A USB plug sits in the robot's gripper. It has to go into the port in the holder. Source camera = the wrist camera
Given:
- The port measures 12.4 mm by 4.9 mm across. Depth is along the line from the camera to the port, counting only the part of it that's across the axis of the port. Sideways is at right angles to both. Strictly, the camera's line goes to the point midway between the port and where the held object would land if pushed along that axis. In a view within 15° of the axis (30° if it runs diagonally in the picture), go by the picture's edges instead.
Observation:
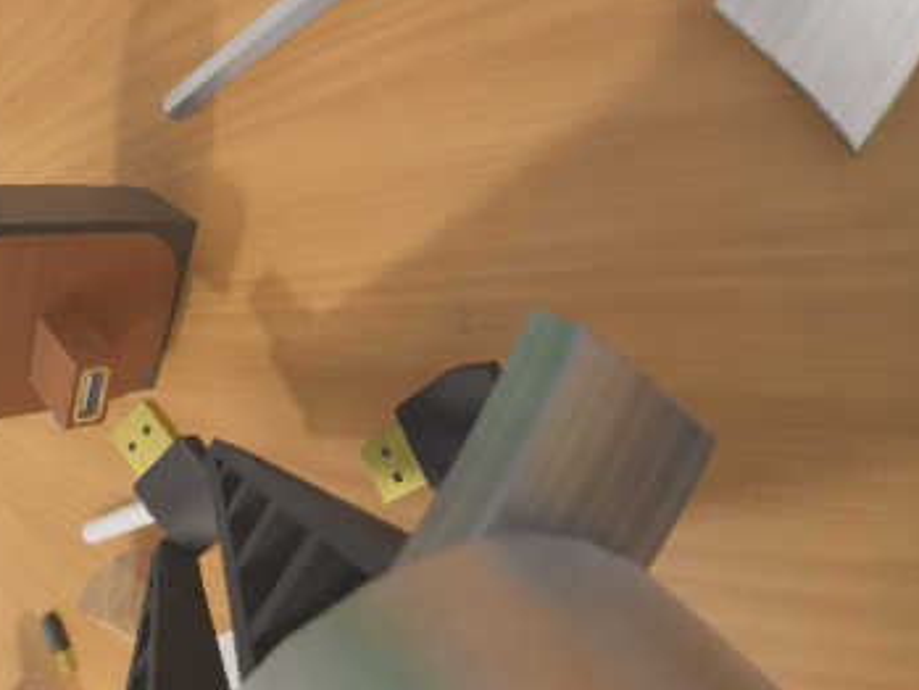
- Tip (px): [130, 416]
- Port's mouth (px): [91, 395]
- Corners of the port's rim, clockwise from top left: [85, 373], [105, 370], [96, 415], [77, 419]
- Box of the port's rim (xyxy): [77, 370, 105, 419]
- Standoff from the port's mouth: 0.0087 m
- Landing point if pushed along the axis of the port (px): [111, 393]
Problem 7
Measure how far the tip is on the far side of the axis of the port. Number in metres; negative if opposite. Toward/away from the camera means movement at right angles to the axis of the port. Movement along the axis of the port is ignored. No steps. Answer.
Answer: 0.0034
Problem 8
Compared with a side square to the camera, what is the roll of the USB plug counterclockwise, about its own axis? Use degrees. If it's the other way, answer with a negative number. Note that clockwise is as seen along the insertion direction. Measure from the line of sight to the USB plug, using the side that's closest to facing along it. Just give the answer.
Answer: 32
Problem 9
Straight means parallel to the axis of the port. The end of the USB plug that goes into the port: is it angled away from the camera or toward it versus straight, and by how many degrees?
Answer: Toward the camera, 18°
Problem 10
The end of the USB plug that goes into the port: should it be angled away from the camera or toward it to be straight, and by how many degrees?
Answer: Away from the camera, 18°
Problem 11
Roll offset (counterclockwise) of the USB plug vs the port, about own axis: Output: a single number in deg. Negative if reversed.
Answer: -19
